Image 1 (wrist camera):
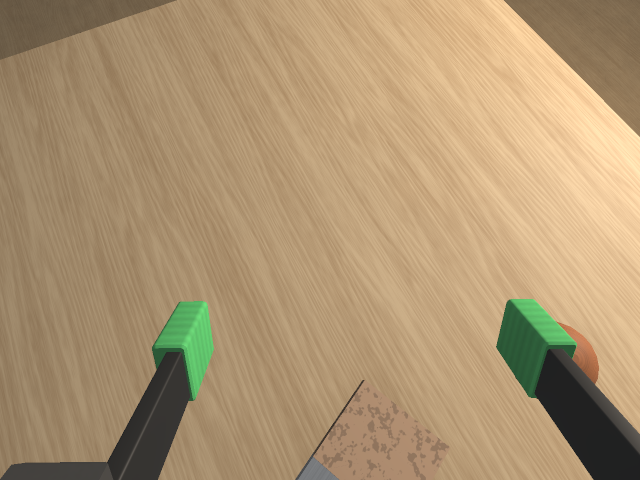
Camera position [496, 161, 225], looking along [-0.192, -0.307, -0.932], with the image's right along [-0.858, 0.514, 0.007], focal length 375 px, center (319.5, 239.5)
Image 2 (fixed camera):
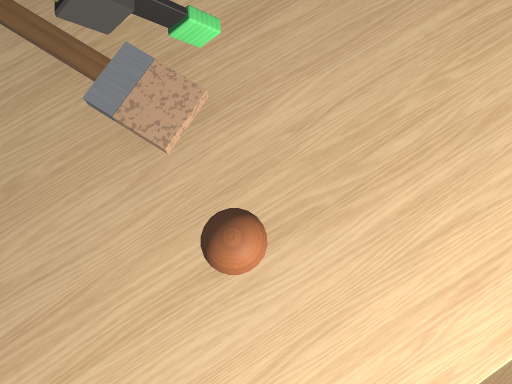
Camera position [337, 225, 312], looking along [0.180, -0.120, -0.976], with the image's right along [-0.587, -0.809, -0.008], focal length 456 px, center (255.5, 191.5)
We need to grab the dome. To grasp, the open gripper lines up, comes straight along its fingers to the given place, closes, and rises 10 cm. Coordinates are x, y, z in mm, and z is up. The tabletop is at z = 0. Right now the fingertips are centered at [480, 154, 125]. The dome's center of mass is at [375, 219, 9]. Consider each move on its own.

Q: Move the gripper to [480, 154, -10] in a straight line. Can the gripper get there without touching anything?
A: No.

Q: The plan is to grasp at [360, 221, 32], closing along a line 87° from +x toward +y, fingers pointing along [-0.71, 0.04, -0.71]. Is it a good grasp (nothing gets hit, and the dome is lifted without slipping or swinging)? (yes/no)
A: no

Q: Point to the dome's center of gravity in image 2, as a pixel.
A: [233, 239]

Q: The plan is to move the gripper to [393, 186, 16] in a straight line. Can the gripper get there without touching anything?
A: No.

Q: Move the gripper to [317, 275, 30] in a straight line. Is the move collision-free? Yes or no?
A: Yes

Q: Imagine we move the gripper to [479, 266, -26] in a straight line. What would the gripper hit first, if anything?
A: The paintbrush
